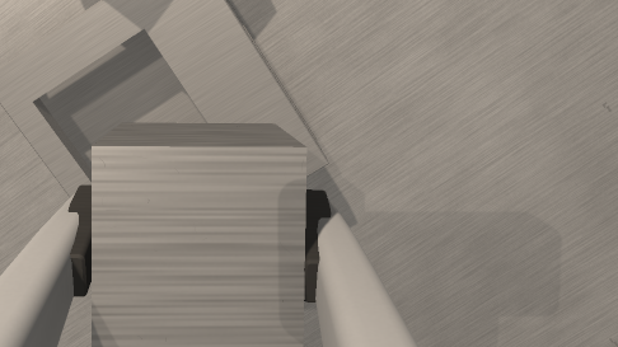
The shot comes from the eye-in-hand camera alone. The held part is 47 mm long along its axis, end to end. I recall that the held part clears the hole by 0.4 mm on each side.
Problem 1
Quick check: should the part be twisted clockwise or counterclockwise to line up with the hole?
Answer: counterclockwise

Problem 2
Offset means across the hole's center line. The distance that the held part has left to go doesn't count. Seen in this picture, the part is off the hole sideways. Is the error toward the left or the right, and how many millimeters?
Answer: Toward the right, 24.6 mm

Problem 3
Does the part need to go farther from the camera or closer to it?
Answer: Closer to the camera, by 5.9 mm.

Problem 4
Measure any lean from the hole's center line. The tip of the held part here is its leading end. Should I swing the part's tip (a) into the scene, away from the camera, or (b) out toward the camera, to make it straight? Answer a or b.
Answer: b

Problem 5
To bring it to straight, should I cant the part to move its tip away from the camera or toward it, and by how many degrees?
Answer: Tip toward the camera, 10.0°
